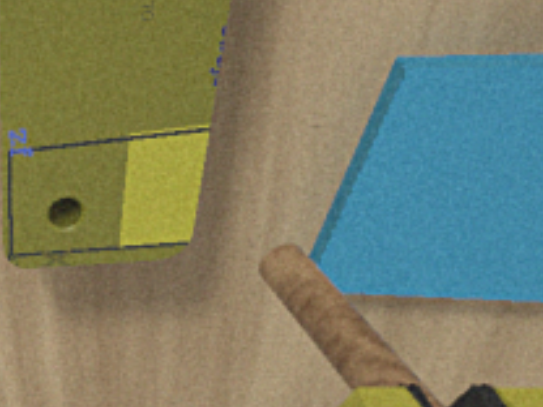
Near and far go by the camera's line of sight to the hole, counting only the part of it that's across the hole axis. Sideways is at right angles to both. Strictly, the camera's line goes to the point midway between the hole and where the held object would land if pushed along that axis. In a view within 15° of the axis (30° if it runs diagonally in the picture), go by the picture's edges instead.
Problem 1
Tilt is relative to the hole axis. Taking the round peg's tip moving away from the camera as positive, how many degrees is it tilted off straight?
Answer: -6.5°
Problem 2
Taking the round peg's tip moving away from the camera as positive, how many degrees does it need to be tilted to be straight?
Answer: 6.5°
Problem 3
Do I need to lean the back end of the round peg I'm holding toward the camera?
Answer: Yes.
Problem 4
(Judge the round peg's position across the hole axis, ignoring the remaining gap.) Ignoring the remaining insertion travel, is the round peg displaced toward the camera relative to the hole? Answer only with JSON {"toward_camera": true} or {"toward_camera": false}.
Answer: {"toward_camera": true}
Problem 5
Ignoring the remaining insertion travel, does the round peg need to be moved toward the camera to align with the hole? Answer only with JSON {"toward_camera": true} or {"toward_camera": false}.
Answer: {"toward_camera": false}
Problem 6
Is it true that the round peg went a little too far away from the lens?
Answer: No
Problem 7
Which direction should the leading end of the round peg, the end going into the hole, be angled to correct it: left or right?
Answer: right
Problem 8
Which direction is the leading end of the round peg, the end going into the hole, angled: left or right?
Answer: left
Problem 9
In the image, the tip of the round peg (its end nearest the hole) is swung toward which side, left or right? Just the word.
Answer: left
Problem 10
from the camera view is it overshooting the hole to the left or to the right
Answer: to the right
